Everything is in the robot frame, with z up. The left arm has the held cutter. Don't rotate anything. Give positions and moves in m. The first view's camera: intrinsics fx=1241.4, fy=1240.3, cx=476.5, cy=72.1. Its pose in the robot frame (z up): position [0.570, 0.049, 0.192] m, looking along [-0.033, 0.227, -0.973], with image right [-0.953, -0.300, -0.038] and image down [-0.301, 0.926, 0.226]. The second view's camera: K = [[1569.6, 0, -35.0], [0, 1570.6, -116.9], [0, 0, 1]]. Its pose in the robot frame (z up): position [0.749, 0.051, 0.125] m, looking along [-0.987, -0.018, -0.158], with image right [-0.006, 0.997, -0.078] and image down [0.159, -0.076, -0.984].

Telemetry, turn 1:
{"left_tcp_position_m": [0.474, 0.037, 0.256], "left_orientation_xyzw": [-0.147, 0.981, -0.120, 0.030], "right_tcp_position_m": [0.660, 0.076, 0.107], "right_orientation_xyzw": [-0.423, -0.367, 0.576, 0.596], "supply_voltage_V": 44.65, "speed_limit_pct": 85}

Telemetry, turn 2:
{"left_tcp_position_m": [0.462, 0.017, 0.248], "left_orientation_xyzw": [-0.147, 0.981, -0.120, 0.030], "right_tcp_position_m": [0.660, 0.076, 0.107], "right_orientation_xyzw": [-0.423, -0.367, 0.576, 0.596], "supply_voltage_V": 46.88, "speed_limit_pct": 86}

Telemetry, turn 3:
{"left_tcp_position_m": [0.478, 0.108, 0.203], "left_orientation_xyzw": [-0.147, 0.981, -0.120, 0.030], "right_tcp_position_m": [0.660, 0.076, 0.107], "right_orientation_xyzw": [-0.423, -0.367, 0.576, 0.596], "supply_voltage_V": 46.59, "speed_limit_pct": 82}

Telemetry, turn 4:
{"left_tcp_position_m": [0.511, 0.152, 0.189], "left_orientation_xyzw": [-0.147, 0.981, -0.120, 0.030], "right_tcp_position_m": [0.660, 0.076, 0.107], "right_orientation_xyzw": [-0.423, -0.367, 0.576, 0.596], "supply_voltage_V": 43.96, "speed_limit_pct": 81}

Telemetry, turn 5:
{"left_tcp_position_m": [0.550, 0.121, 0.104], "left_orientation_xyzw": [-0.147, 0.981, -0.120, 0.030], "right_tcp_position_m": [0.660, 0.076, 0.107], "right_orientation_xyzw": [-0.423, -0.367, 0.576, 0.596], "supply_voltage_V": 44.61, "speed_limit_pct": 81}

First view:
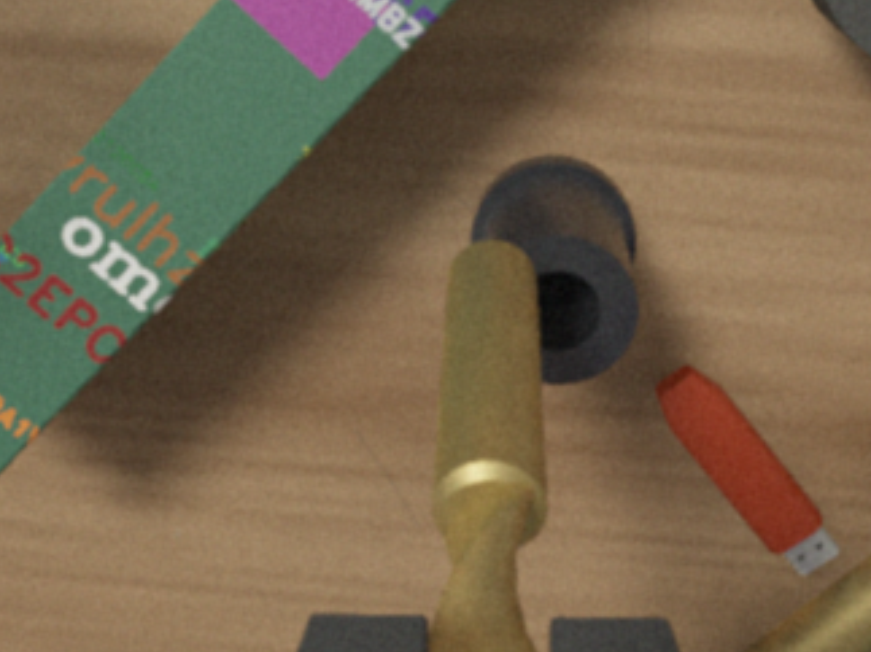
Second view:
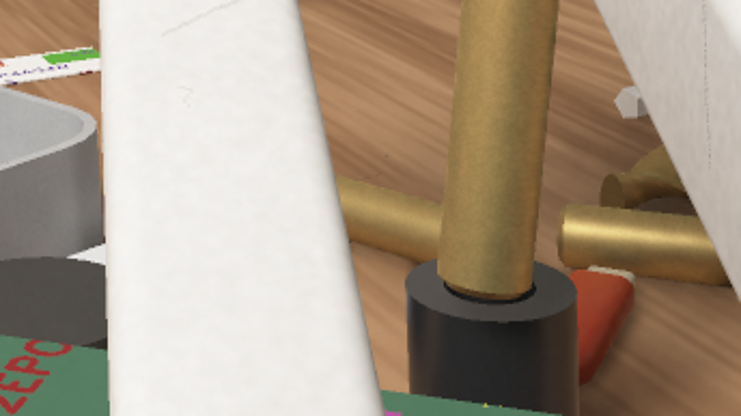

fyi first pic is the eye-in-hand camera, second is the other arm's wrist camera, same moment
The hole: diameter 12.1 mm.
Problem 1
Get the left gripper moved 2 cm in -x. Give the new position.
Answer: [0.530, 0.121, 0.104]
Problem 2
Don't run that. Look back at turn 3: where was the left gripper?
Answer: [0.478, 0.108, 0.203]
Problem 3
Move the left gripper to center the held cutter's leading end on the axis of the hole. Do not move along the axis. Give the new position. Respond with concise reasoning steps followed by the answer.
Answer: Now at [0.550, 0.121, 0.104]
Move by [-0.011, 0.004, 0.000]
x: 0.550 - 0.011 = 0.539
y: 0.121 + 0.004 = 0.125
z: 0.104 + 0.000 = 0.104
Answer: [0.539, 0.125, 0.104]
